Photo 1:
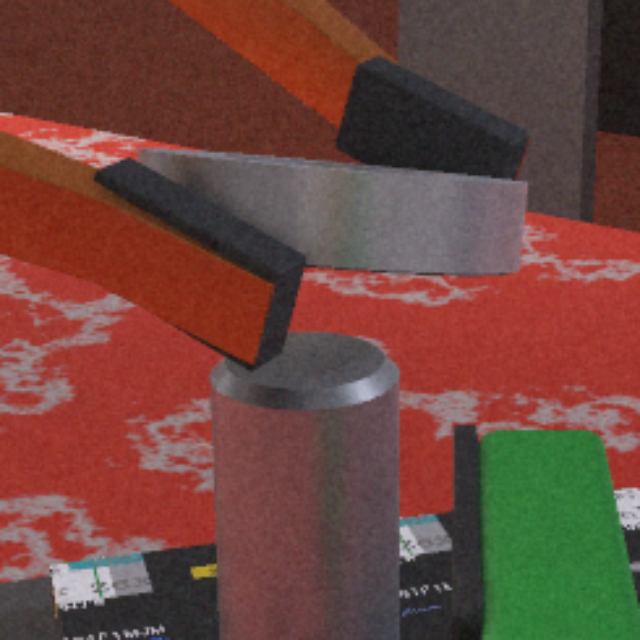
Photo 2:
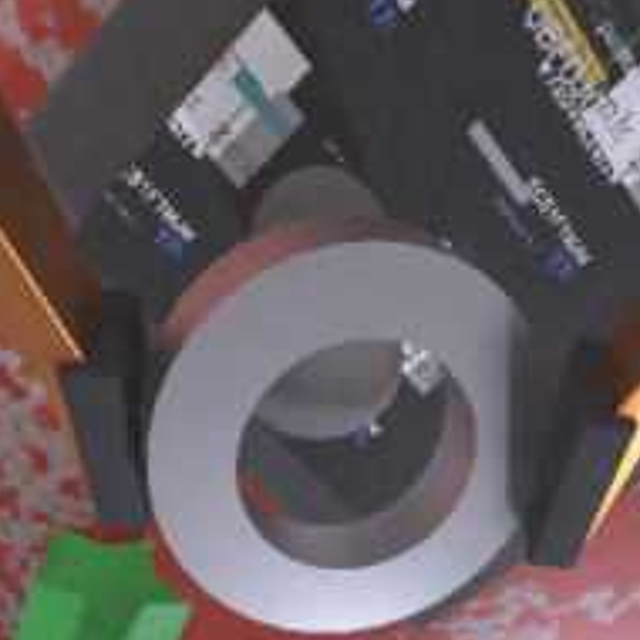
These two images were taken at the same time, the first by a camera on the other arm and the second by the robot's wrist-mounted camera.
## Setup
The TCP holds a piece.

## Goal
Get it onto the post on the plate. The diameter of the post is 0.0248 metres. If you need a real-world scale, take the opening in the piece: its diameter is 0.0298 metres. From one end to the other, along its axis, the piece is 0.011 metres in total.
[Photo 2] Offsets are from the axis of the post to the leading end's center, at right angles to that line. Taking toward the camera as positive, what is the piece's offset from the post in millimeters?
-2.0 mm

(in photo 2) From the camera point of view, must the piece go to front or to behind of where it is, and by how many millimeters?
To front, 2.0 mm

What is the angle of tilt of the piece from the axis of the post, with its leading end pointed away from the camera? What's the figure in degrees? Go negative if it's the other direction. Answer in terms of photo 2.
2

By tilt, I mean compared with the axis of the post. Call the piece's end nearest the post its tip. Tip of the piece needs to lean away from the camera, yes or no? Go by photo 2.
No

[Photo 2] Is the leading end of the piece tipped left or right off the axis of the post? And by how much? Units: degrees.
Left, 14°

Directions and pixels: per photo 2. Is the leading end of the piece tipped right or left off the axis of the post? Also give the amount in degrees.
Left, 14°

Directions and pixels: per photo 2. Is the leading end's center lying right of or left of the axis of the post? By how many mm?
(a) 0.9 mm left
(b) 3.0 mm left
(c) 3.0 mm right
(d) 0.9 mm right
c

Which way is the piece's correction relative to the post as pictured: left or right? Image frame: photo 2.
Left
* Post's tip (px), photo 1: (305, 359)
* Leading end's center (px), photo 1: (328, 253)
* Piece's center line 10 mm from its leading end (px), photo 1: (334, 175)
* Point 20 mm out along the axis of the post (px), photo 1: (302, 211)
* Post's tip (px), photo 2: (315, 363)
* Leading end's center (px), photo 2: (336, 424)
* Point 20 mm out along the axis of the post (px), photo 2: (312, 431)
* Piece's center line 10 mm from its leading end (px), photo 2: (357, 459)
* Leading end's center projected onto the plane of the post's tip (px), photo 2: (336, 378)
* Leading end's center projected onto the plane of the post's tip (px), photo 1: (329, 354)
